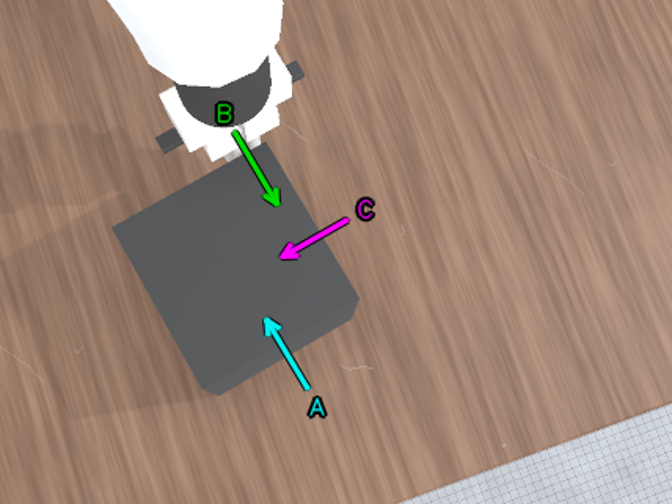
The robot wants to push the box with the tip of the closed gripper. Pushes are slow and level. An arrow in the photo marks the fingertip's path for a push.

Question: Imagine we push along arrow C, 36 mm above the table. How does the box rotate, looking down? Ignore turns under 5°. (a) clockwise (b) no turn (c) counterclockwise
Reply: b
